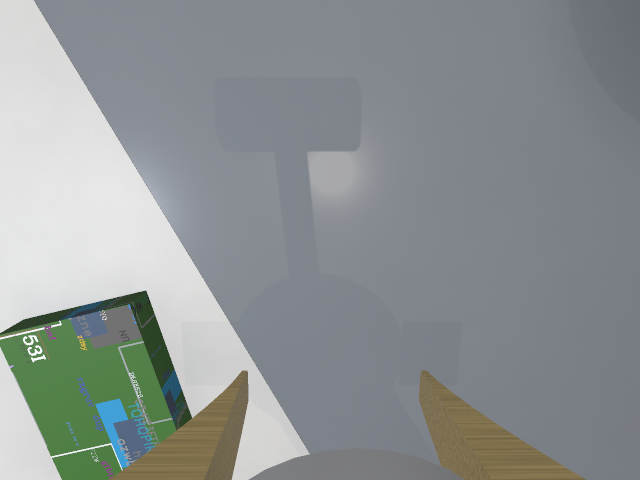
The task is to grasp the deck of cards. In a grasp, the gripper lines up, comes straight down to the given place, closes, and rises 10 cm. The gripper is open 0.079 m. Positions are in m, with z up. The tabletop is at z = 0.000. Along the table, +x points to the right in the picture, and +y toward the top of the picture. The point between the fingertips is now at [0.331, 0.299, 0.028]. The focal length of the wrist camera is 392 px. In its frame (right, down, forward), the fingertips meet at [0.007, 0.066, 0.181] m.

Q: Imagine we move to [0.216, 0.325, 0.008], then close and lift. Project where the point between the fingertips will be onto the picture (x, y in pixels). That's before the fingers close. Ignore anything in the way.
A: [98, 314]

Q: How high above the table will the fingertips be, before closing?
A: 0.008 m

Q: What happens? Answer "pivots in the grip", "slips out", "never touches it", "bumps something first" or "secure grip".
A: bumps something first

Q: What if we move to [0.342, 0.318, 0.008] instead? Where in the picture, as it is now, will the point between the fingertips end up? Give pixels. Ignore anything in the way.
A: [355, 325]
